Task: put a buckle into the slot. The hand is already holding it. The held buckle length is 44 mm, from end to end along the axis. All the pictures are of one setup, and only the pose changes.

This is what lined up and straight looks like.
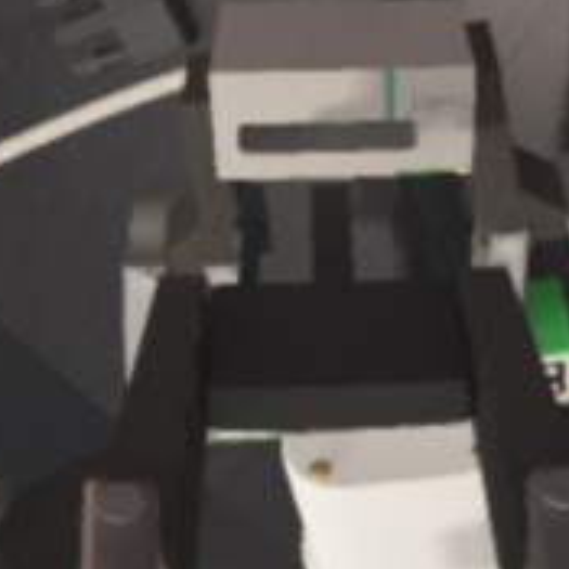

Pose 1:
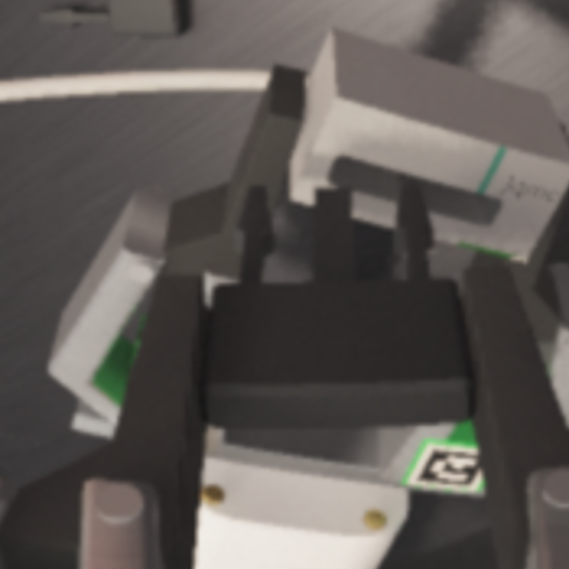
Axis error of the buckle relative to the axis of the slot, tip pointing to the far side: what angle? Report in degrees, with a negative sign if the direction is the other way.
0

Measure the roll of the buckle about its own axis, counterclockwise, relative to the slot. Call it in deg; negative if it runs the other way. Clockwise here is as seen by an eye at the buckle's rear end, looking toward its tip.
22
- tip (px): x=333, y=197
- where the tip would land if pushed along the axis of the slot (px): x=331, y=160

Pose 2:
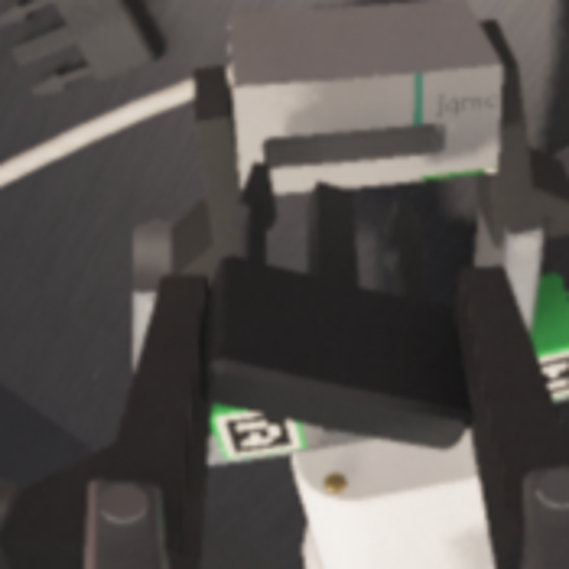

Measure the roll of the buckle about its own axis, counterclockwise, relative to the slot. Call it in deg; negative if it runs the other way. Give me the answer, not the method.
-20
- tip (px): x=329, y=194
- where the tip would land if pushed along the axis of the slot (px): x=320, y=153

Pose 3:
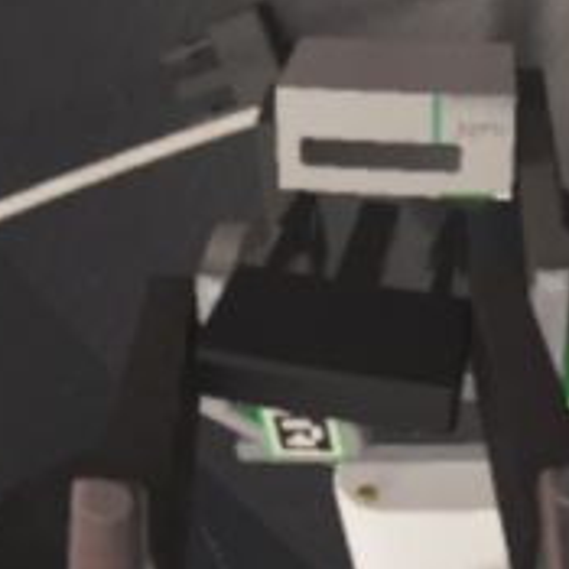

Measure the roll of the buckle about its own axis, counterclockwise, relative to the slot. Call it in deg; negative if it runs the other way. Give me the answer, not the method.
-4
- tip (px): x=381, y=213
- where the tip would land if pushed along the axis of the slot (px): x=400, y=124

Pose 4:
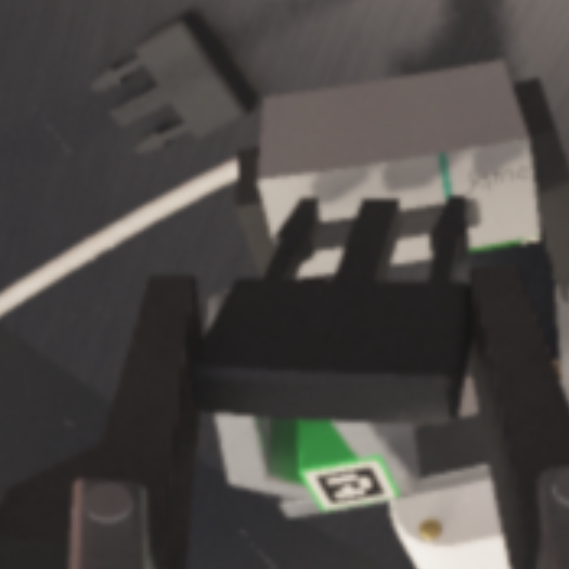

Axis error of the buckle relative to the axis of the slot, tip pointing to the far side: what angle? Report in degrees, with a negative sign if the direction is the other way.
7

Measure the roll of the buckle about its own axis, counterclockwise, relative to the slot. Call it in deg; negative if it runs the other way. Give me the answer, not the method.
-2
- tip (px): x=383, y=209
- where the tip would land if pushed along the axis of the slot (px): x=380, y=188

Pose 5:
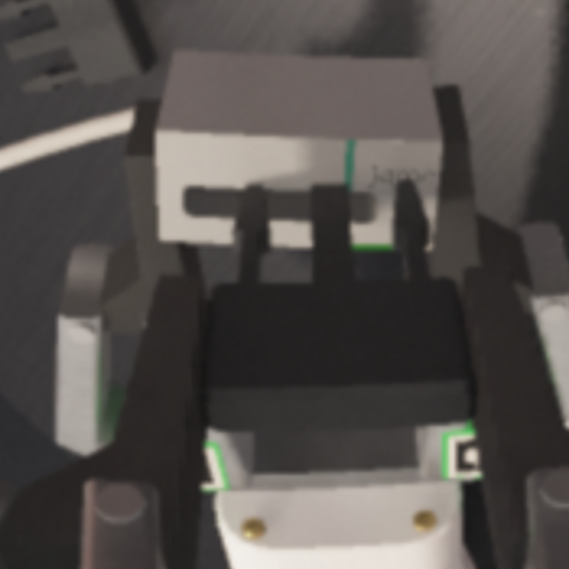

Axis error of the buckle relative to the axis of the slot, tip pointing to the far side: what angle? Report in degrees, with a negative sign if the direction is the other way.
0

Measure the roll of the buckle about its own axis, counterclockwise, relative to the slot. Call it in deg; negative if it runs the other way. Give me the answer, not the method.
4
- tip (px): x=330, y=194
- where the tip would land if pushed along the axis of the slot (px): x=330, y=192

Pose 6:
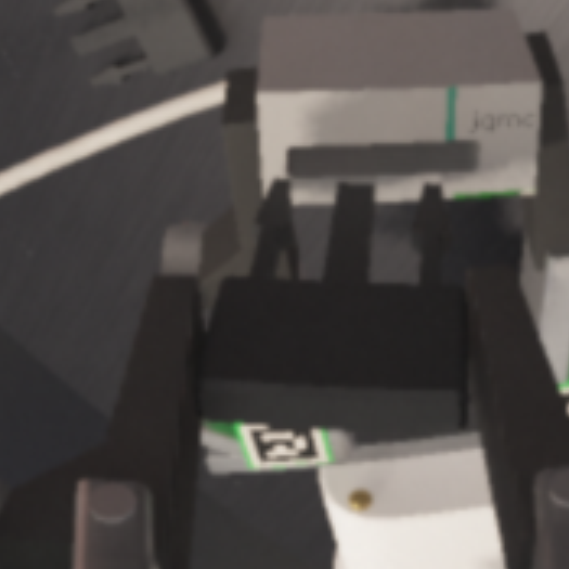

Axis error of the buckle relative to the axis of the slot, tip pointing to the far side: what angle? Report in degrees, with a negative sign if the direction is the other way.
0

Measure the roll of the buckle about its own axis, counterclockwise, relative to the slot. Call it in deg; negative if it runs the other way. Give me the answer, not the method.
0
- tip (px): x=356, y=193
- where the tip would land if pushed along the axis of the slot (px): x=355, y=178

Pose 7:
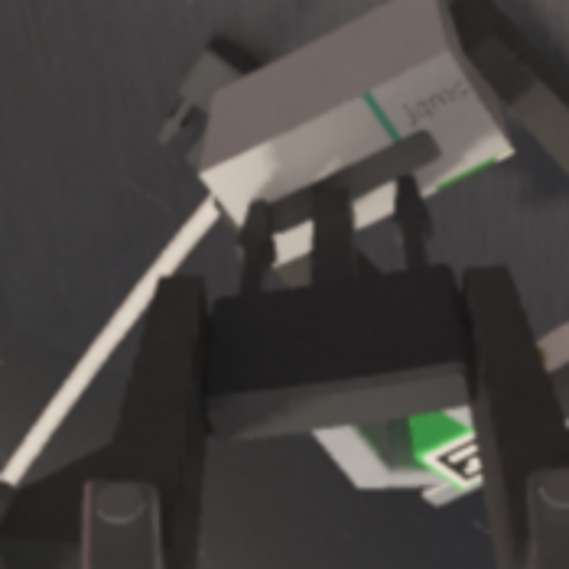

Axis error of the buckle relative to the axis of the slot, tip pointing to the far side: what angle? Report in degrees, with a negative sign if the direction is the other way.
1

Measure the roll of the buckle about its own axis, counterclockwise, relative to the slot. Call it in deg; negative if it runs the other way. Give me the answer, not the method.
-19
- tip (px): x=333, y=200
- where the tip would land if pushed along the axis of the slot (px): x=333, y=198
